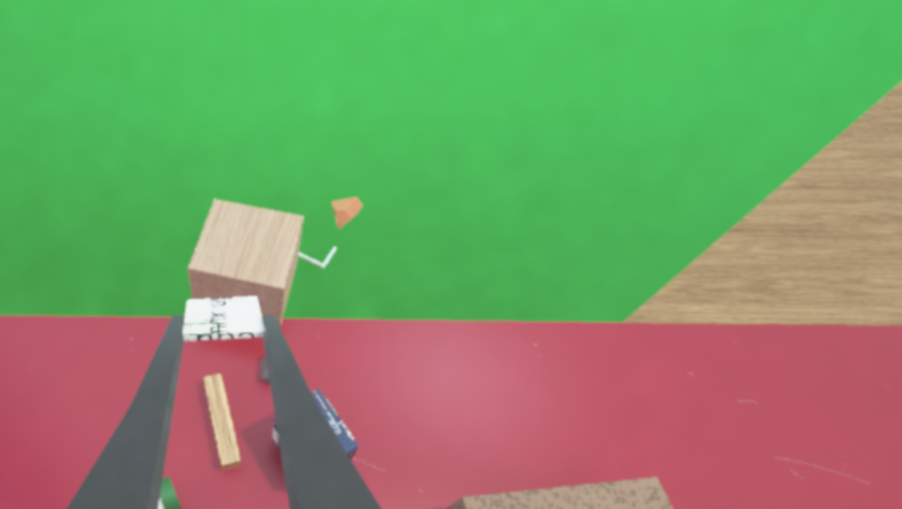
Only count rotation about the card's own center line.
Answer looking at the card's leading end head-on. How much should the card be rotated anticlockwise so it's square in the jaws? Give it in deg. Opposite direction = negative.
+2.8
